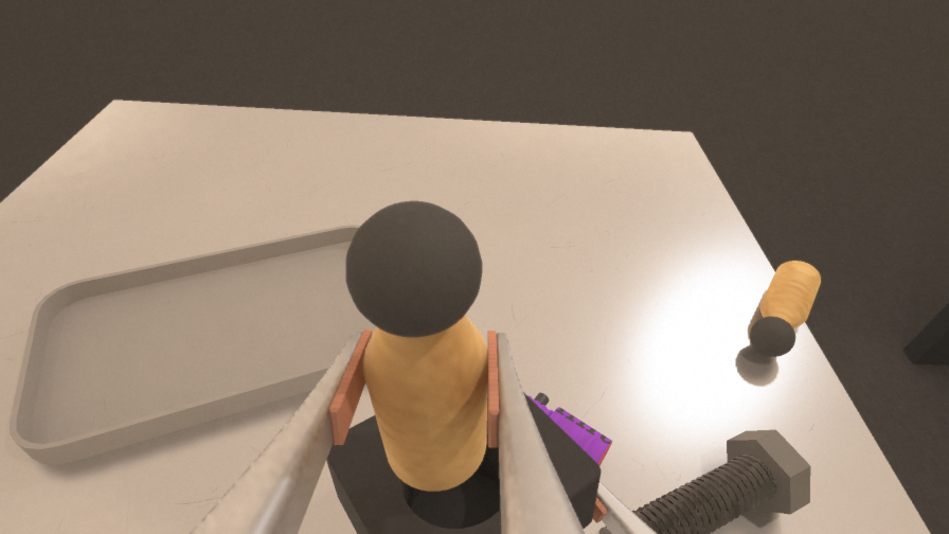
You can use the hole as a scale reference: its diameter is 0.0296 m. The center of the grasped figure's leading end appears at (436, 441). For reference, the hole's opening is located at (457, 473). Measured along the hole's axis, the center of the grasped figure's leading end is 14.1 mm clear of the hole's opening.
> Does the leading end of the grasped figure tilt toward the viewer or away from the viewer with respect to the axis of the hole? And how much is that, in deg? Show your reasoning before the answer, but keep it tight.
Leading end at (436, 441)
50 mm back along its center line: (420, 313)
If it were straight, that would be at (417, 277)
The difference has a component of 31.6 px toward the viewer
At about 3.27 px/mm, that's 31.6 / 3.27 = 9.7 mm
Its rear end leans asin(9.7 / 50) = 11° that way, so its leading end points away from the viewer
Final answer: Away, 11°

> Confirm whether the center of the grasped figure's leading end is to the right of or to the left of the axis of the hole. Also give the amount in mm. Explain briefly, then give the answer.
Leading end at (436, 441), hole at (457, 473)
Gap along the axis ≈ 14.1 mm
Pushed straight in, it lands at (440, 475)
Its miss has a component of 17.3 px to the left
Scale that way ≈ 3.83 px/mm
Offset = 17.3 / 3.83 = 4.5 mm
Final answer: Left, 4.5 mm

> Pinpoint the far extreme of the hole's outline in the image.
(452, 428)

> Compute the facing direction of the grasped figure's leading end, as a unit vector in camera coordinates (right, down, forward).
[0.01, 0.70, 0.72]
